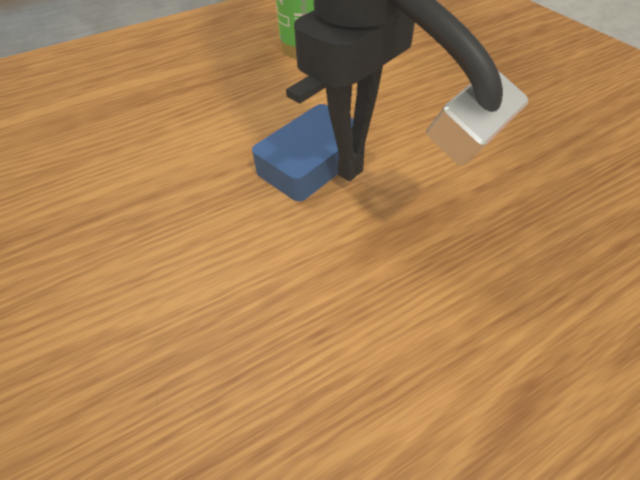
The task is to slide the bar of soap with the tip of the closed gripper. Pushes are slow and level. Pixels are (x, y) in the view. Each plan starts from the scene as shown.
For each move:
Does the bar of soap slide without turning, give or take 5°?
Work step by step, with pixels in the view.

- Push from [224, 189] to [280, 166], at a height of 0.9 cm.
Center of mass: [310, 150]
The line of the push goes through the center of mass.
That leaves almost no lever to turn it.
Answer: Yes

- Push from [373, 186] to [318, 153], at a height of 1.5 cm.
Center of mass: [310, 150]
The line of the push goes through the center of mass.
That leaves almost no lever to turn it.
Answer: Yes

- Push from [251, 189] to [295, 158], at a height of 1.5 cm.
Center of mass: [310, 150]
Looking along the push, its line passes 0.1 cm left of the center of mass.
That leaves almost no lever to turn it.
Answer: Yes

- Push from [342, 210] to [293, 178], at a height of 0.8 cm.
Center of mass: [310, 150]
Looking along the push, its line passes 3.2 cm left of the center of mass.
Pushing on the left turns it clockwise.
Answer: No

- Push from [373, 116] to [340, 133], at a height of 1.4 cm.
Center of mass: [310, 150]
The line of the push goes through the center of mass.
That leaves almost no lever to turn it.
Answer: Yes
